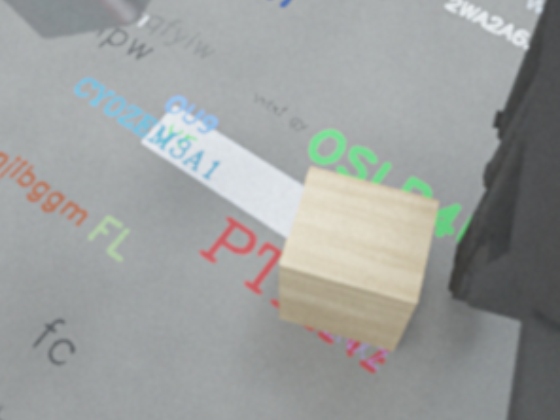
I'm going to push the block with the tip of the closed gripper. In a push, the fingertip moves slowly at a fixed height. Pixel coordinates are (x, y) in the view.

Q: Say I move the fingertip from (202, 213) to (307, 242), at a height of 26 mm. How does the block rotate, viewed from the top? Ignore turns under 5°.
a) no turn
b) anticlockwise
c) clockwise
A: a
